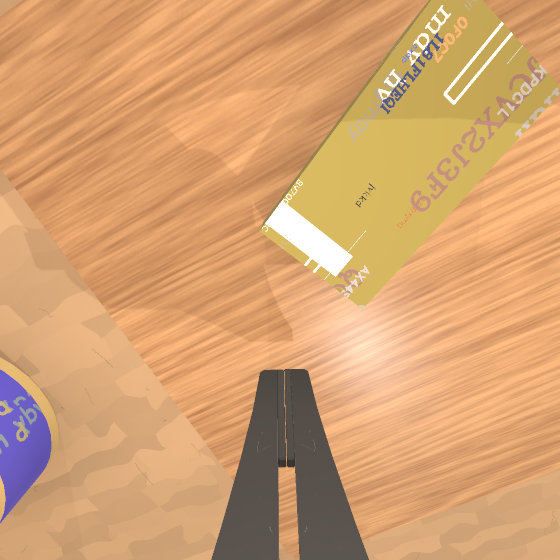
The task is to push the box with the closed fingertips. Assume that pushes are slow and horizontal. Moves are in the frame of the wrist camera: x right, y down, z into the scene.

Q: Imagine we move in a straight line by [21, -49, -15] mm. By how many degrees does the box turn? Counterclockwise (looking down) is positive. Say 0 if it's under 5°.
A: 0

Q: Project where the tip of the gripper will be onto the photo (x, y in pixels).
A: [345, 245]

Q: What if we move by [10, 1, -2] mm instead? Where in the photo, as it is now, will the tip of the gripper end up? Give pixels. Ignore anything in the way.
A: [311, 377]

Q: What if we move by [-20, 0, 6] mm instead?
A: [236, 368]

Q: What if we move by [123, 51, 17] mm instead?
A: [555, 473]
